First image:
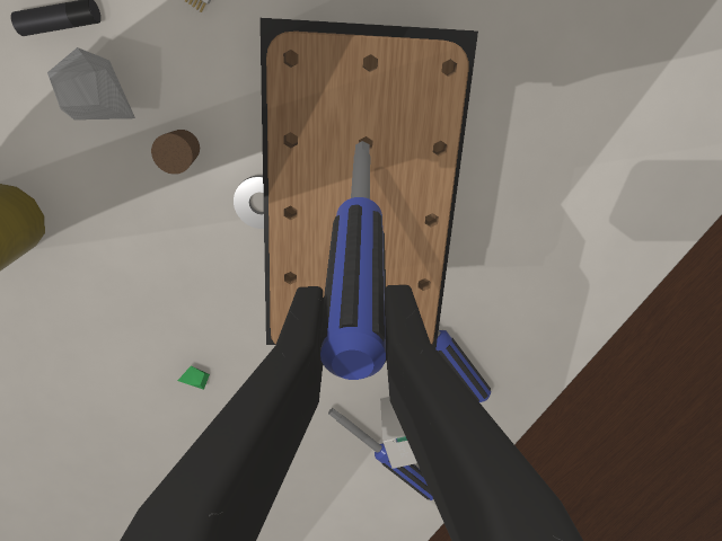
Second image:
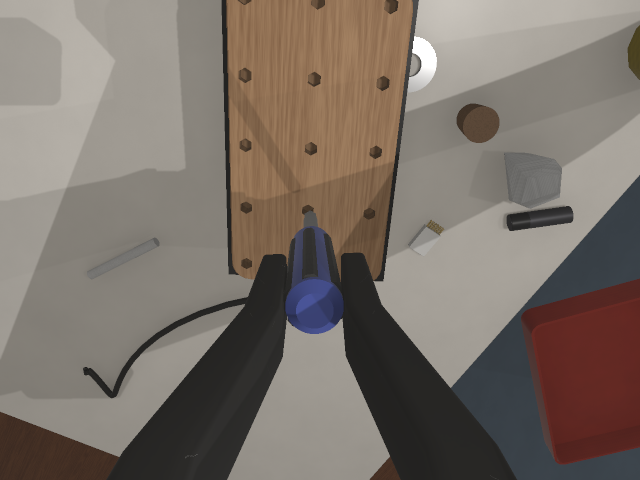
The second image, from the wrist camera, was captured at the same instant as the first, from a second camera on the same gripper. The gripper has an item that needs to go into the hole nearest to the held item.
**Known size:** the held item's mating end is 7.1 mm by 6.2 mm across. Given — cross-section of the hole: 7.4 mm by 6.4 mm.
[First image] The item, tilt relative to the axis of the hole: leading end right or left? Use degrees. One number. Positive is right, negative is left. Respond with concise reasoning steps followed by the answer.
Leading end at (362, 148)
50 mm back along its center line: (360, 201)
If it were straight, that would be at (363, 177)
The difference has a component of 3.3 px left
At about 2.73 px/mm, that's 3.3 / 2.73 = 1.2 mm
Its back end leans asin(1.2 / 50) = 1° that way, so its leading end points right
=> 1
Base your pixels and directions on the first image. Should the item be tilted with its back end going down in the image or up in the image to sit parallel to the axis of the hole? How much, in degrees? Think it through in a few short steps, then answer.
Leading end at (362, 148)
50 mm back along its center line: (360, 201)
If it were straight, that would be at (363, 177)
The difference has a component of 24.8 px down in the image
At about 2.65 px/mm, that's 24.8 / 2.65 = 9.4 mm
Its back end leans asin(9.4 / 50) = 11° that way, so its leading end points up in the image
=> 11° up
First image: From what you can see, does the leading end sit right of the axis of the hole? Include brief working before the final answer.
Leading end at (362, 148), hole at (365, 144)
Gap along the axis ≈ 8.8 mm
Pushed straight in, it lands at (362, 144)
Its miss has a component of 3.2 px left
Scale that way ≈ 2.17 px/mm
Offset = 3.2 / 2.17 = 1.5 mm
=> no
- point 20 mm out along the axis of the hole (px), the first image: (366, 153)
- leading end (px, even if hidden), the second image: (310, 216)
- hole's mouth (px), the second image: (307, 210)
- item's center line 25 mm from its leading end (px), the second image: (310, 226)
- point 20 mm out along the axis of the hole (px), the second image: (307, 224)
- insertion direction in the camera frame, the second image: [0.00, -0.41, 0.91]
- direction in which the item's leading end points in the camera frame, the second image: [-0.03, -0.24, 0.97]
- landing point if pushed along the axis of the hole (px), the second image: (310, 210)
